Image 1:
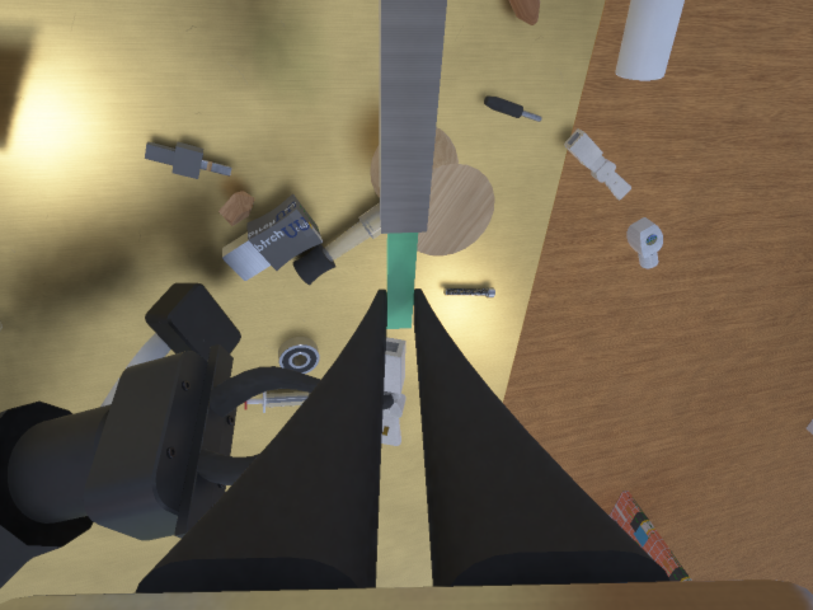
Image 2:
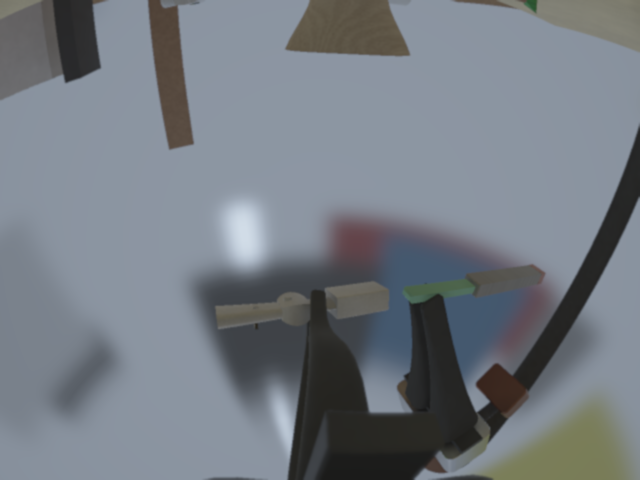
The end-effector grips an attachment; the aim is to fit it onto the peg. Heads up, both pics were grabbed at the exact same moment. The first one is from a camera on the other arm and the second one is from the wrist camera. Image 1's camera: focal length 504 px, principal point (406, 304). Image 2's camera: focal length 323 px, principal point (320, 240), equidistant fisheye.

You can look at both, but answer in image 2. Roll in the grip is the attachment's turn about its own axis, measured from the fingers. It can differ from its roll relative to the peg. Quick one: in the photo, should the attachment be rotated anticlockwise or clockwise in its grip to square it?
It should be rotated clockwise in its grip.
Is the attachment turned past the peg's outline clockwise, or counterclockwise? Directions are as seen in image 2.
counterclockwise
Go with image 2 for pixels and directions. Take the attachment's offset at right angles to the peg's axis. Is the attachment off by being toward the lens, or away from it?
Toward the lens, 6.5 mm.
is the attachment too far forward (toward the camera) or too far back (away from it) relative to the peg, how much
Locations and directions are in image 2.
too far forward, 6.5 mm
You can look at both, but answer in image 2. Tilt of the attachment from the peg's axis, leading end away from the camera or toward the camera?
toward
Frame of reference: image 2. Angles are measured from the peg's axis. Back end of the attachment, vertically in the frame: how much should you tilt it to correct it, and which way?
3°, up
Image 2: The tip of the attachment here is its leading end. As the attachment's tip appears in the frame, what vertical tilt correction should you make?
Tip tilted down
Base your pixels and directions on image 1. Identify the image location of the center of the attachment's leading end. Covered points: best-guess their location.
(386, 345)
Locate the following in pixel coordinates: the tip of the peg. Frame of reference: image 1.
(398, 326)
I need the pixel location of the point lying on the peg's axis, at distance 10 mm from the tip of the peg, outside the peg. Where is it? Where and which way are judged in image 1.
(398, 342)
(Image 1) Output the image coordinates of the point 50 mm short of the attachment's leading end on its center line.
(387, 413)
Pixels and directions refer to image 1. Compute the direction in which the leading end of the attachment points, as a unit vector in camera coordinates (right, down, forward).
[0.02, -0.71, -0.71]
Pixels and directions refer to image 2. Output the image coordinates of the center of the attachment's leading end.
(381, 295)
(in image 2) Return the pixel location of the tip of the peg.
(406, 295)
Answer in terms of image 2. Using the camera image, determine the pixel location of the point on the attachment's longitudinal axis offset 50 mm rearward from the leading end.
(274, 310)
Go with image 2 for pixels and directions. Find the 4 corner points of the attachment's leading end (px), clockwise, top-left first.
(373, 280), (389, 289), (388, 310), (373, 300)
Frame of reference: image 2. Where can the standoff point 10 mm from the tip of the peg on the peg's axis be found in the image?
(390, 297)
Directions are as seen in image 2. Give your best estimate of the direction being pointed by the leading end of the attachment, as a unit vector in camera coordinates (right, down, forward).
[0.94, -0.07, 0.32]
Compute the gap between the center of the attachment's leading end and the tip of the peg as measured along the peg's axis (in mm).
19.2 mm
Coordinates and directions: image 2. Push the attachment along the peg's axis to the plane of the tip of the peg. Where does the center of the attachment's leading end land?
(413, 291)
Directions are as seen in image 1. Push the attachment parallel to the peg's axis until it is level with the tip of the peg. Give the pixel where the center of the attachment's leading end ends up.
(386, 316)
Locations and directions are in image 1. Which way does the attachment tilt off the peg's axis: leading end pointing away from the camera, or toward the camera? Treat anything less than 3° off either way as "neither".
away
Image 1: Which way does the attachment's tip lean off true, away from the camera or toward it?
Away
